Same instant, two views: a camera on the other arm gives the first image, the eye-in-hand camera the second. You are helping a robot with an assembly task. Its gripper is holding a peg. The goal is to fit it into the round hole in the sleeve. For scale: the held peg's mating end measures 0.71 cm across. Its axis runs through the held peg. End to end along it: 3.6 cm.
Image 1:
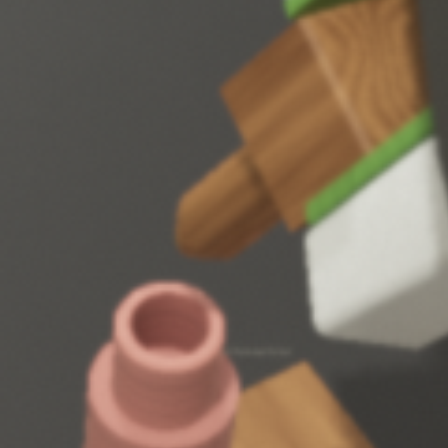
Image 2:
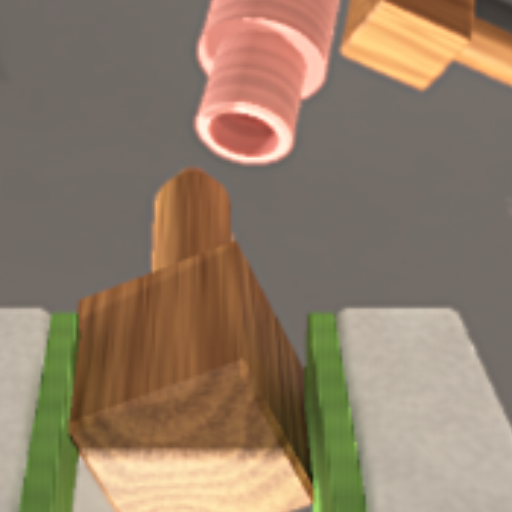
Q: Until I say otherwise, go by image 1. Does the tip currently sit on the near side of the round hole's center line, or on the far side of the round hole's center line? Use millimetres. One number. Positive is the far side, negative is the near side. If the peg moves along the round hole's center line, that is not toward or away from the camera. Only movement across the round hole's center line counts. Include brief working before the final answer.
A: Image 1: tip at (190, 242), round hole at (170, 324)
Image 2: tip at (192, 180), round hole at (243, 135)
Let g be the gap along the axis, d the offset away from image 1's camera, and s the offset to the right in image 1
s ≈ 1.1 mm
In image 1 it looks 7.6 mm out along the axis: 0.59 g + 0.81 d = 7.6
In image 2 it looks 5.6 mm out along the axis: 0.82 g - 0.04 d - 0.58 s = 5.6
Solving: g = 7.8 mm, d = 3.7 mm
=> 3.7
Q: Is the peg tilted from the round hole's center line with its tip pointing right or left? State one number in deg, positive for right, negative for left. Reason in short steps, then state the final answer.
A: Tip at (190, 242)
30 mm back along its center line: (360, 103)
If it were straight, that would be at (213, 26)
The difference has a component of 154.9 px right
At about 12.02 px/mm, that's 154.9 / 12.02 = 12.9 mm
Its tail end leans asin(12.9 / 30) = 25° that way, so its tip points left
=> -25
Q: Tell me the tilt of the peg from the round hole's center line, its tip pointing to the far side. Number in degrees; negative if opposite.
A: 9
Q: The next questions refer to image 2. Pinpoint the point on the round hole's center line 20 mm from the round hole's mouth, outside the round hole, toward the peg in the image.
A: (200, 309)
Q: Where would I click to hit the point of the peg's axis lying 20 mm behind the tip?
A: (192, 314)
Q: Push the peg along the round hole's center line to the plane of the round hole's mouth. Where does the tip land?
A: (209, 118)
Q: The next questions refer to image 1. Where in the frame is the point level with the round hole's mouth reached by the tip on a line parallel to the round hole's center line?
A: (185, 292)
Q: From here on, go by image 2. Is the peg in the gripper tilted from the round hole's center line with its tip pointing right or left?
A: left
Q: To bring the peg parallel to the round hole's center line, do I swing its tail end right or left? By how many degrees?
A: 9° left
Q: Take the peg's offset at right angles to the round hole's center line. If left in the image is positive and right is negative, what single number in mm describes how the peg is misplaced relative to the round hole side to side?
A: +3.8 mm
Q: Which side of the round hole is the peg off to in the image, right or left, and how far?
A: Left, 3.8 mm
